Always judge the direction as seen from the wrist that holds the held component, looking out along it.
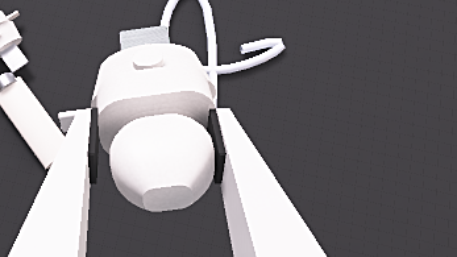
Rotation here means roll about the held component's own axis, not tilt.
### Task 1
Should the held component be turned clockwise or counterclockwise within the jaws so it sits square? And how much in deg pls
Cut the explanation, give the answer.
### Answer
Clockwise, 7 degrees
